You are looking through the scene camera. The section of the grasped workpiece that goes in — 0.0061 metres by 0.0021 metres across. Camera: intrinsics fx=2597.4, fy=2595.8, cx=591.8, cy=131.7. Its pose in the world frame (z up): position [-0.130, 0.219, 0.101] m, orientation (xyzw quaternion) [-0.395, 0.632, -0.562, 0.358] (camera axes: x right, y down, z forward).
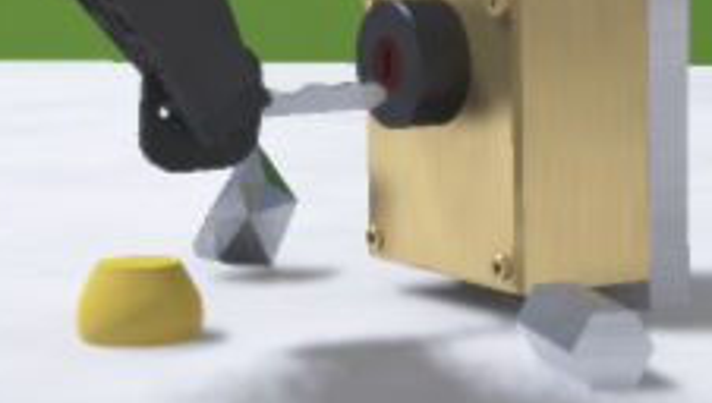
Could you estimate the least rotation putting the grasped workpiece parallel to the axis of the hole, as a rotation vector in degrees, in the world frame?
[0, 0, -2]
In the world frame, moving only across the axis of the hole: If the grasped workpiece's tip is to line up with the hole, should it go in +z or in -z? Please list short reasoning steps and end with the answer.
Move down in the image ≈ -6.0 mm, along [-0.10, -0.02, -0.99]
Move away from the camera ≈ 3.3 mm, along [0.98, 0.17, -0.10]
z: -6.0 × -0.99 + 3.3 × -0.1 = 5.6 mm
Answer: +z
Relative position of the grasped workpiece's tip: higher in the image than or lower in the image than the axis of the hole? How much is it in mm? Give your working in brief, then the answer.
Tip at (383, 92), hole at (387, 64)
Gap along the axis ≈ 3.4 mm
Pushed straight in, it lands at (397, 91)
Its miss has a component of 28.4 px down in the image
Scale that way ≈ 4.73 px/mm
Offset = 28.4 / 4.73 = 6.0 mm
Answer: lower, 6.0 mm
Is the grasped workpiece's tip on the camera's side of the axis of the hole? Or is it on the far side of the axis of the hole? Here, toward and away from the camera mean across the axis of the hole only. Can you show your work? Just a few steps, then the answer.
Tip at (383, 92), hole at (387, 64)
Gap along the axis ≈ 3.4 mm
Pushed straight in, it lands at (397, 91)
Its miss has a component of 8.0 px towards the camera
Scale that way ≈ 2.42 px/mm
Offset = 8.0 / 2.42 = 3.3 mm
Answer: camera's side
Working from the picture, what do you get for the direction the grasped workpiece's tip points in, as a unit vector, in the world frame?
[0.21, -0.98, 0.00]
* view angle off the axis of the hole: 59°
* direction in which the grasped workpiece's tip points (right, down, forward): [0.79, -0.07, 0.60]
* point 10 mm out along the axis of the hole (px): (346, 66)
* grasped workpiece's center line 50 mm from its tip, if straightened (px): (166, 108)
